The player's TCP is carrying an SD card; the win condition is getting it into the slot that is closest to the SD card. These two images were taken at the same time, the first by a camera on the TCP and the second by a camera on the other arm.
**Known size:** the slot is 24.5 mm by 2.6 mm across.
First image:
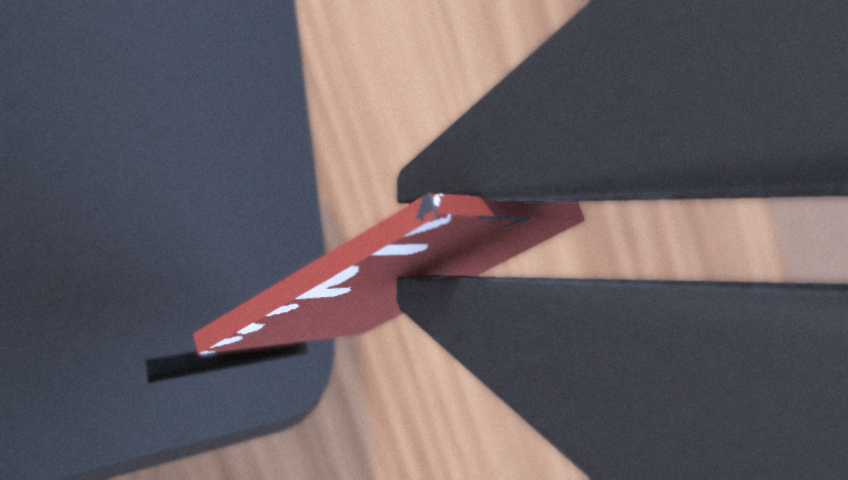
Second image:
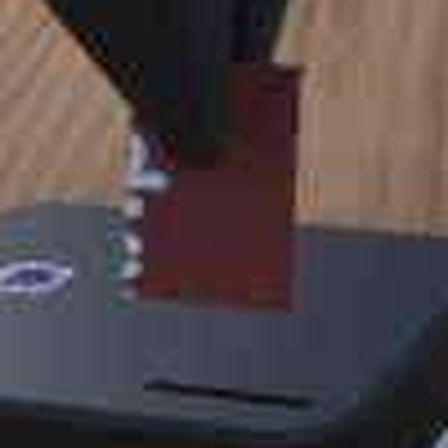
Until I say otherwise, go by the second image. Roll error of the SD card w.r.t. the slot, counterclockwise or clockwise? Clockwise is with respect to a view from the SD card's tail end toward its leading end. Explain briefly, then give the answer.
Across its leading end, its midline runs from (127, 294) to (287, 311)
Matched to the slot, that would run from (125, 294) to (288, 311)
So it's rolled about 2° clockwise
Answer: clockwise

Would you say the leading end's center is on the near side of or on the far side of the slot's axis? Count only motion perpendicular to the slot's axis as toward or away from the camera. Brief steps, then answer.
The second image: leading end at (205, 302), slot at (228, 394)
The first image: leading end at (284, 334), slot at (233, 356)
Let g be the gap along the axis, d the offset away from the second image's camera, and s the offset to the right in the second image
s ≈ -1.9 mm
In the second image it looks 12.4 mm out along the axis: 0.91 g + 0.41 d = 12.4
In the first image it looks -1.9 mm across the axis (down is positive): -0.86 d - 0.52 s = -1.9
Solving: g = 12.1 mm, d = 3.4 mm
Answer: far side

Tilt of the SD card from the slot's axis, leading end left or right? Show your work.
Leading end at (205, 302)
10 mm back along its center line: (209, 227)
If it were straight, that would be at (199, 232)
The difference has a component of 9.5 px right
At about 7.61 px/mm, that's 9.5 / 7.61 = 1.2 mm
Its tail end leans asin(1.2 / 10) = 7° that way, so its leading end points left
Answer: left

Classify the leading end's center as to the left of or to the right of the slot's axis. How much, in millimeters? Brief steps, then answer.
Leading end at (205, 302), slot at (228, 394)
Gap along the axis ≈ 12.1 mm
Pushed straight in, it lands at (213, 386)
Its miss has a component of 14.3 px left
Scale that way ≈ 7.49 px/mm
Offset = 14.3 / 7.49 = 1.9 mm
Answer: left, 1.9 mm

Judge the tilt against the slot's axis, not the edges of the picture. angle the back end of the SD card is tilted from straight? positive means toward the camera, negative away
-15°

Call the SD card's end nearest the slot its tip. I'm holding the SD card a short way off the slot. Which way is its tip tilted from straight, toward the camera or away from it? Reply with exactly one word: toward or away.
toward

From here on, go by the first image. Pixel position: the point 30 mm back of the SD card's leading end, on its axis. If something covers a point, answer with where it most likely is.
(499, 217)

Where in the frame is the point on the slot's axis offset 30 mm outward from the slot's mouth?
(439, 339)

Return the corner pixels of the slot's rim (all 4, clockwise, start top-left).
(145, 359), (305, 333), (308, 353), (148, 383)

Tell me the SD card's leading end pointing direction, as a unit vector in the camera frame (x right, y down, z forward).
[-0.72, 0.40, 0.57]

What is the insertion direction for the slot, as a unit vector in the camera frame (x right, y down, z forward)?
[-0.79, 0.13, 0.60]

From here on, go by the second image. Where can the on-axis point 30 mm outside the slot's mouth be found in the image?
(210, 182)

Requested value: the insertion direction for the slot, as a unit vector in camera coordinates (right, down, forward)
[0.07, 0.93, 0.35]

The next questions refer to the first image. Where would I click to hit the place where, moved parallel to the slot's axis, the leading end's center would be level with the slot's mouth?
(210, 341)

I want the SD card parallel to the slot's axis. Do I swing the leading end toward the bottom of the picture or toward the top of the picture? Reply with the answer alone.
up

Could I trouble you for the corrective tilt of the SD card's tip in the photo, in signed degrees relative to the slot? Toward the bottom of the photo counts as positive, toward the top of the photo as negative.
-17°
